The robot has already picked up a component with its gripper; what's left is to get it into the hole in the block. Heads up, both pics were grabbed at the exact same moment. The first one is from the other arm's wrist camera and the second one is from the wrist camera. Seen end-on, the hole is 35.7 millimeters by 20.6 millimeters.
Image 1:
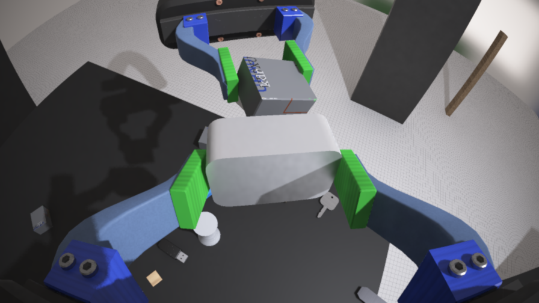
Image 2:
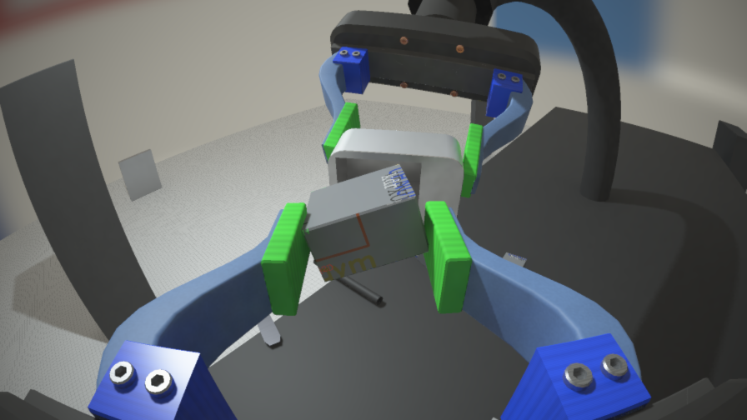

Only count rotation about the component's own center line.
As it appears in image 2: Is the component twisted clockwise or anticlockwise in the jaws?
anticlockwise
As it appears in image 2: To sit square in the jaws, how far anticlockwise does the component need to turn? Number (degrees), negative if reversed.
-17
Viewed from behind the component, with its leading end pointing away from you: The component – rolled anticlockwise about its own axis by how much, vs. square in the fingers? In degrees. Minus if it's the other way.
17
